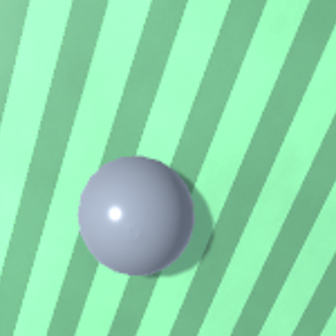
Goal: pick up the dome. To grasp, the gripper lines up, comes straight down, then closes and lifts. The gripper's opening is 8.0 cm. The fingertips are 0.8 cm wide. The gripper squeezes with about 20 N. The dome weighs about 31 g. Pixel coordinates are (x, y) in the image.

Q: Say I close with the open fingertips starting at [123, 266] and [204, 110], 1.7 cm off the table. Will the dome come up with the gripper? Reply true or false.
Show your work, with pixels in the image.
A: Way in: a finger hits the dome at [119, 266].
Answer: false
